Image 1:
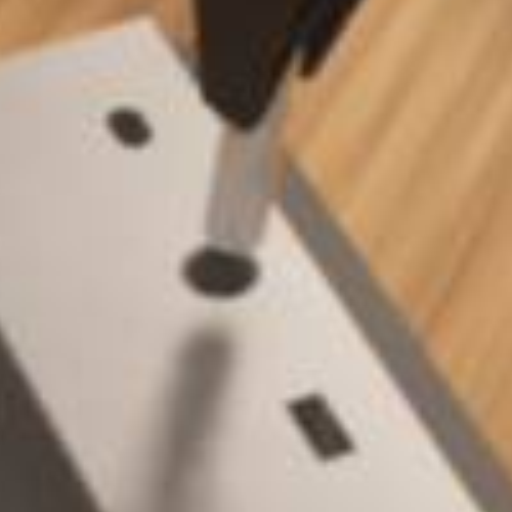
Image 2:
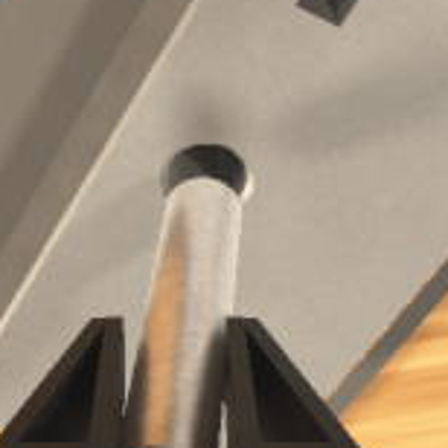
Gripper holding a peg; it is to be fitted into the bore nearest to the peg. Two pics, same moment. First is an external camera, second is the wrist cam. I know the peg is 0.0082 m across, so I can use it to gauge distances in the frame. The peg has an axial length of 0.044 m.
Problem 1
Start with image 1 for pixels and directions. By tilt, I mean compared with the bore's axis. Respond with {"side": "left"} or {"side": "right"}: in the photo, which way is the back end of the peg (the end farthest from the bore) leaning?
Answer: {"side": "right"}

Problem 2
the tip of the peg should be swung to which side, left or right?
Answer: right

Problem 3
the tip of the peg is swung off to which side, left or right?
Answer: left

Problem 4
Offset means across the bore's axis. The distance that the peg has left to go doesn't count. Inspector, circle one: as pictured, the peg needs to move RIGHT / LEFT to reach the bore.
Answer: Left

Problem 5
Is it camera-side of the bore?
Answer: Yes.
